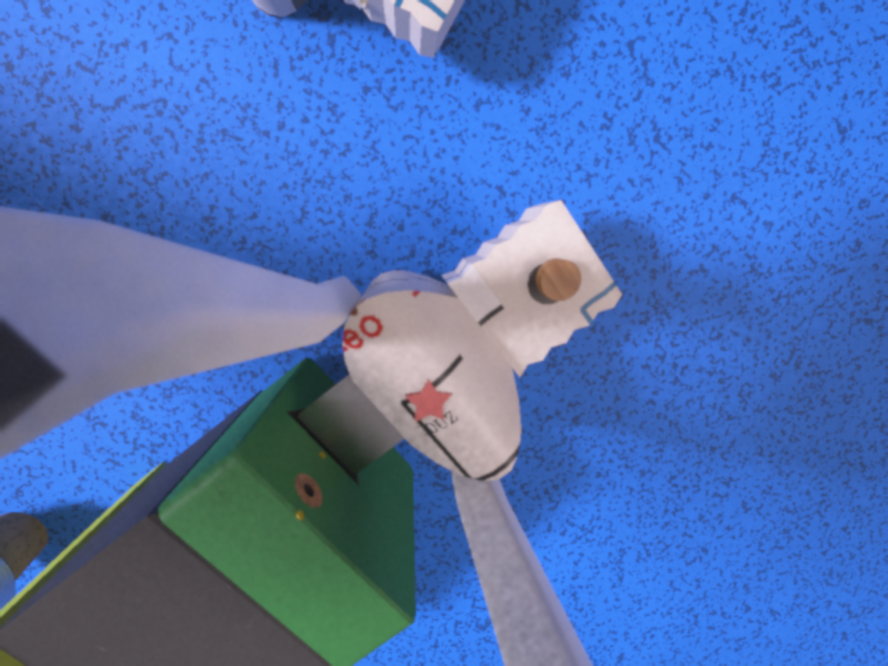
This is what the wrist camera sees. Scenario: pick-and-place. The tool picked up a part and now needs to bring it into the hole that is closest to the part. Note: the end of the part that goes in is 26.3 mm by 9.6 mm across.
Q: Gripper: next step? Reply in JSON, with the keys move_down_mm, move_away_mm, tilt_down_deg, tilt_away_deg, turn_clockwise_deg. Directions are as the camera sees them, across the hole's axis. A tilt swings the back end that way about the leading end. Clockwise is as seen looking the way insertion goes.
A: {"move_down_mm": 0.0, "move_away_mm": 0.0, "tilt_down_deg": 0, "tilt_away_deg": 0, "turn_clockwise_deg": 0}
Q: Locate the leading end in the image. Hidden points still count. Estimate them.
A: [328, 439]
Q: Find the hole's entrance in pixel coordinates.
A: [328, 439]
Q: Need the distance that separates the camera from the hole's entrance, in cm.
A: 14.1 cm
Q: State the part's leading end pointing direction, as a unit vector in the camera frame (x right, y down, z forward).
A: [-0.79, 0.61, 0.09]
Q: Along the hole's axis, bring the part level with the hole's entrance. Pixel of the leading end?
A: [328, 439]
